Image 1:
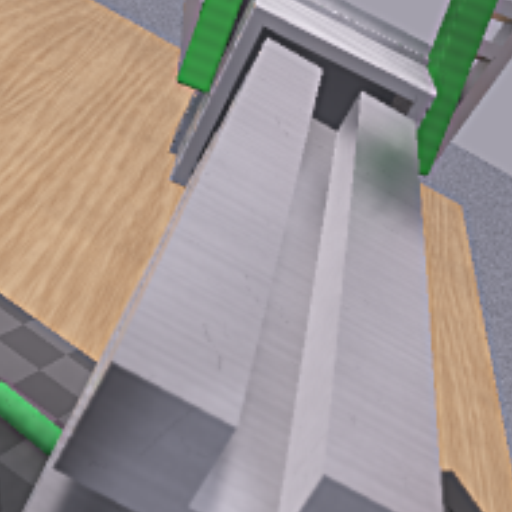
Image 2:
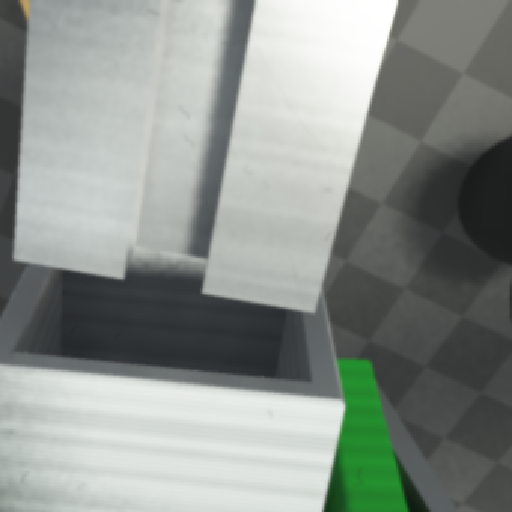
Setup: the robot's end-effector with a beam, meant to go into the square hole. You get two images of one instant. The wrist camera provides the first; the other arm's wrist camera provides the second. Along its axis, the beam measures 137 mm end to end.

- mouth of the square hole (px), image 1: [300, 138]
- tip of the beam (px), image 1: [300, 152]
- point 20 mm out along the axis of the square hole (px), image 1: [299, 171]
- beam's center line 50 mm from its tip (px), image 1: [277, 243]
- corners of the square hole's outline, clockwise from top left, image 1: [262, 26], [414, 102], [335, 243], [190, 173]
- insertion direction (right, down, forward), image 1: [0.05, -0.43, 0.90]
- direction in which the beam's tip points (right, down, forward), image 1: [0.11, -0.40, 0.91]
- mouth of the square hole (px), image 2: [170, 300]
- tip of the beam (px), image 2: [177, 230]
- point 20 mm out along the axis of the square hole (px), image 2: [185, 132]
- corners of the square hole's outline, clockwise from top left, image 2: [62, 238], [294, 260], [312, 382], [12, 352]
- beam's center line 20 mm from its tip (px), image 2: [207, 46]
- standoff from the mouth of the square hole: 8.9 mm
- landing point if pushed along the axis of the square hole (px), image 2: [171, 300]
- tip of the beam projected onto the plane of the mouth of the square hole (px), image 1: [300, 138]

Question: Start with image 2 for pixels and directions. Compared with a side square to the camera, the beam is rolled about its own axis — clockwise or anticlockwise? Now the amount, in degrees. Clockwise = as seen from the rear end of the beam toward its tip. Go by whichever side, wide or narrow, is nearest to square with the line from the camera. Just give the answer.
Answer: clockwise, 2°

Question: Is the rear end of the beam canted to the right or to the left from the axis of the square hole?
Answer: right

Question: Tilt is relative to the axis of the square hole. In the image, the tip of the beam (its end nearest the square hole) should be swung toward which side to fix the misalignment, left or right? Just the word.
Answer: right

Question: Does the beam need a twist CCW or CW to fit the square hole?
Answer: It needs a 2° twist CCW.

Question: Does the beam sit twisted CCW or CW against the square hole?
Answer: It sits twisted 2° CW.

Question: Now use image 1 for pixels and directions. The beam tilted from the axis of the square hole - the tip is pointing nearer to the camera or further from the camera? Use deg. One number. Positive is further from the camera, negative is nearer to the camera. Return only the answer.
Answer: 2
